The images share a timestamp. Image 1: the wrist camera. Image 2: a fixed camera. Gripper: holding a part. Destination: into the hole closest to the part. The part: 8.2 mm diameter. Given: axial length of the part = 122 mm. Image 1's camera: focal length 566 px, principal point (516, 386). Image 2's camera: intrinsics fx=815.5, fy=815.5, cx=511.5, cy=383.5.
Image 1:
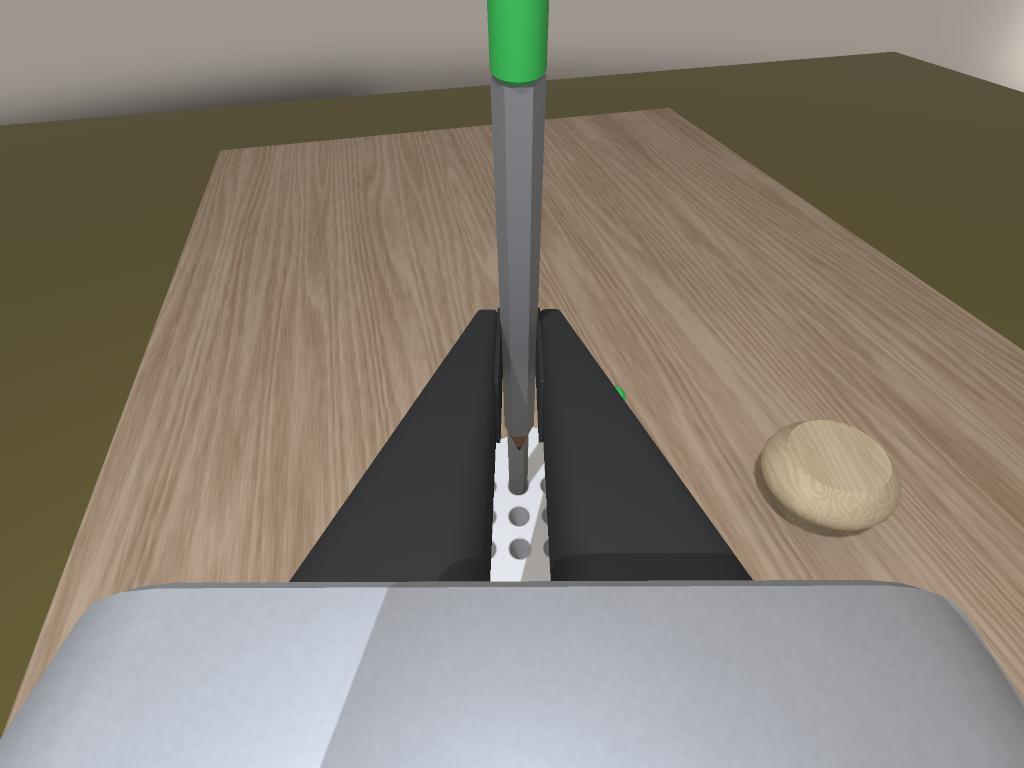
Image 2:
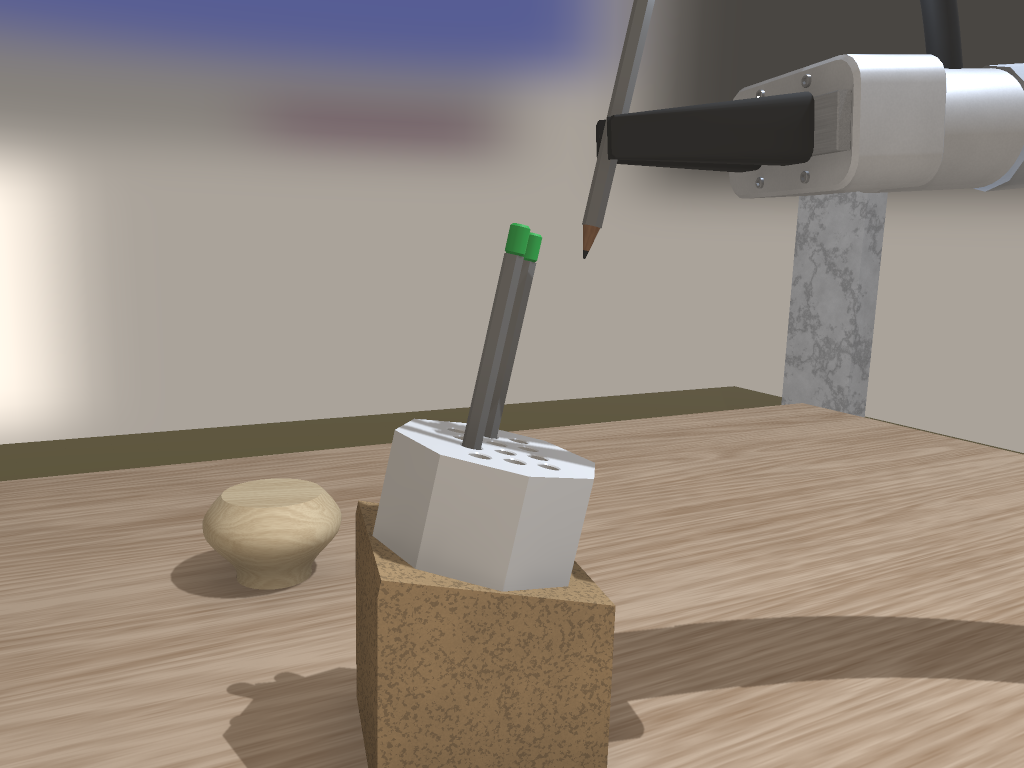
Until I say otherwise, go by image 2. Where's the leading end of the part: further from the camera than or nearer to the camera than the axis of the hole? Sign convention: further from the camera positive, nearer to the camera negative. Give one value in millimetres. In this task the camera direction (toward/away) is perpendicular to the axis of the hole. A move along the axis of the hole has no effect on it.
0.0
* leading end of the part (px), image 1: (519, 449)
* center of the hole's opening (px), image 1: (519, 548)
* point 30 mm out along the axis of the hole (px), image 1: (519, 520)
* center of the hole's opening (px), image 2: (537, 457)
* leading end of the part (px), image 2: (584, 258)
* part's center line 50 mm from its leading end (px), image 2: (612, 135)
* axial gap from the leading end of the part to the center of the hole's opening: 84.2 mm
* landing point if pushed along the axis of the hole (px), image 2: (537, 457)
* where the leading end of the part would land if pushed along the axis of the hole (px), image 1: (519, 548)
